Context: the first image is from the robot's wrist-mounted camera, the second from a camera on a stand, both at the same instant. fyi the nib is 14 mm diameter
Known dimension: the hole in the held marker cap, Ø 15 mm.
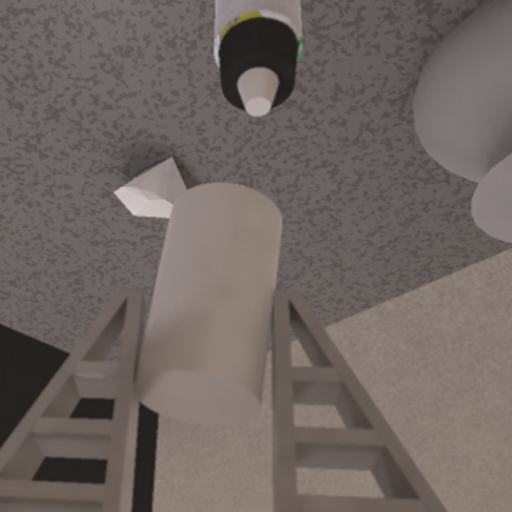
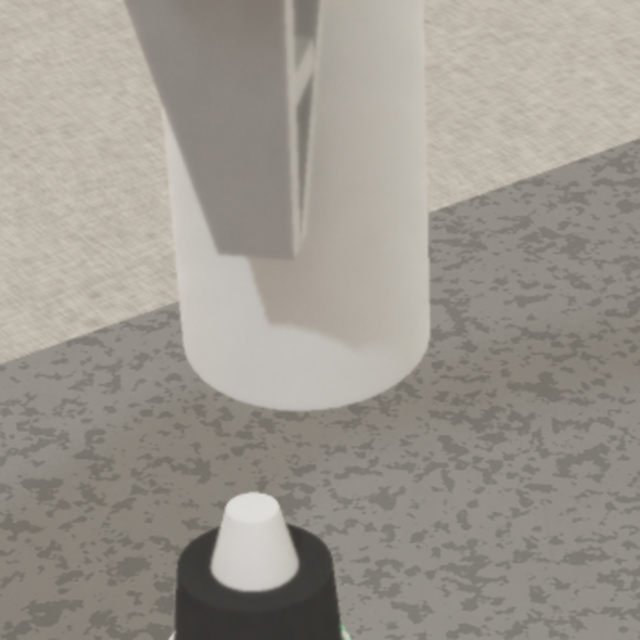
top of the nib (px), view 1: [258, 106]
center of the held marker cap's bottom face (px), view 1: [226, 218]
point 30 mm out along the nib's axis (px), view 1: [259, 250]
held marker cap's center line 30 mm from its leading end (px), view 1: [199, 382]
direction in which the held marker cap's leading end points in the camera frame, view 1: [0.20, -0.86, 0.47]
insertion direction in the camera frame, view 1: [0.08, -0.87, 0.49]
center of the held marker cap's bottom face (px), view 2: [306, 336]
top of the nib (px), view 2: [252, 507]
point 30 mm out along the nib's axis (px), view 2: [238, 172]
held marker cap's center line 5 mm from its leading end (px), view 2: [303, 281]
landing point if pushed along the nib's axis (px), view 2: [313, 550]
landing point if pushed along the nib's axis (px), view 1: [228, 133]
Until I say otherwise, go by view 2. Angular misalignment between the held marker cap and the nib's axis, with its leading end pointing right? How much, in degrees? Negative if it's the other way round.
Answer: 1
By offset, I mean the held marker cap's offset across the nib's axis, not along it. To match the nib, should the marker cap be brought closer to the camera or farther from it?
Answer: Farther
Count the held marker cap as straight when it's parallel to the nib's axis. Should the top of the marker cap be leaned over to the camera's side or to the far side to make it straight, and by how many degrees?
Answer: To the far side, 6 degrees.
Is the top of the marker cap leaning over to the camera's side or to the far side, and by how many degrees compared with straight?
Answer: To the camera's side, 6 degrees.
